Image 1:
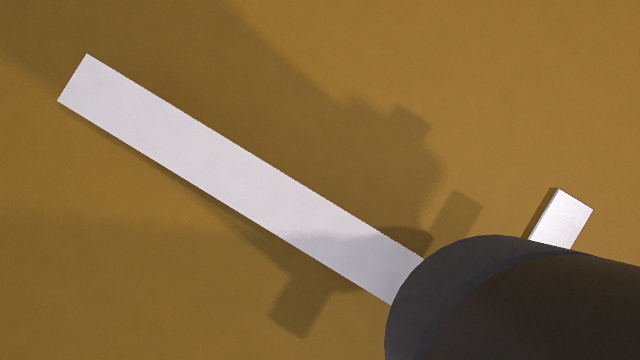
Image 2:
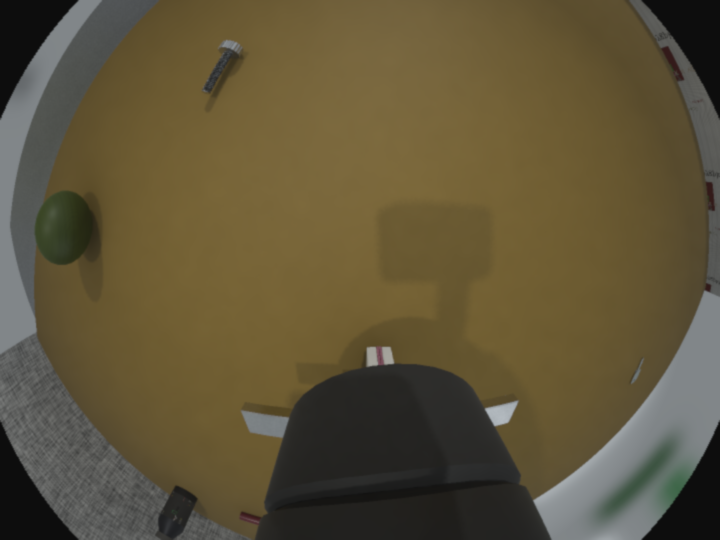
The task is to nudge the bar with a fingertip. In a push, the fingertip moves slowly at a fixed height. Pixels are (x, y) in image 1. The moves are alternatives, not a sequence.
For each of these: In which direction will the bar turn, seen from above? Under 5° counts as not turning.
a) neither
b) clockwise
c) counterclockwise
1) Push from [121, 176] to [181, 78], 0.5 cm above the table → b
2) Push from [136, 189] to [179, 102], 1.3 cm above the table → b
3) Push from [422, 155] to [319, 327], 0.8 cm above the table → b
